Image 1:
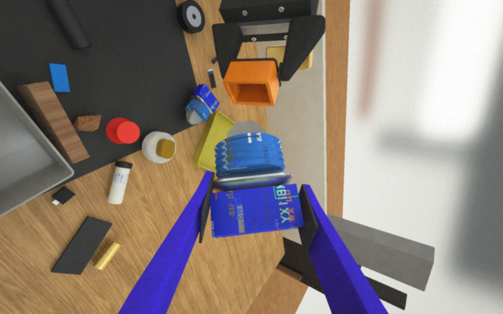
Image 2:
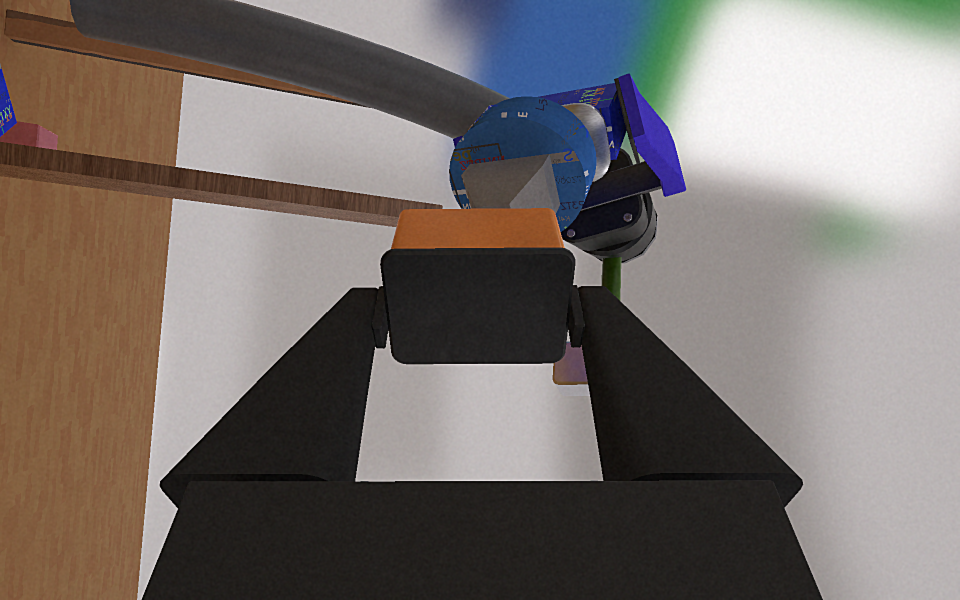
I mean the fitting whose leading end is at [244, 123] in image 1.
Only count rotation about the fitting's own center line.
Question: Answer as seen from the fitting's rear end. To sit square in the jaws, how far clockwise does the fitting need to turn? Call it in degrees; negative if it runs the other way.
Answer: 7
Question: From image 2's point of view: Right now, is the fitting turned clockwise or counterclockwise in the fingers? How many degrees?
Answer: 7 deg clockwise
